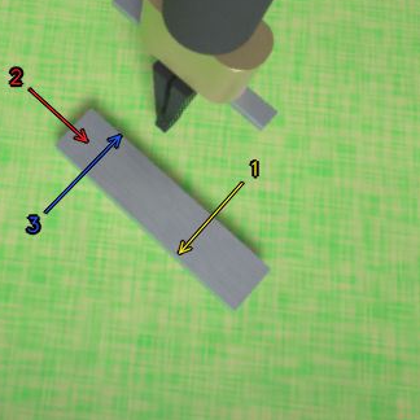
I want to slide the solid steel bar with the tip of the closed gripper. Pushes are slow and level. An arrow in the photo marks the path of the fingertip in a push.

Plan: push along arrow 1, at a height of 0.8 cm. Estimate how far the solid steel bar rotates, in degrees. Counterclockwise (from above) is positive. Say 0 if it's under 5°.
-26
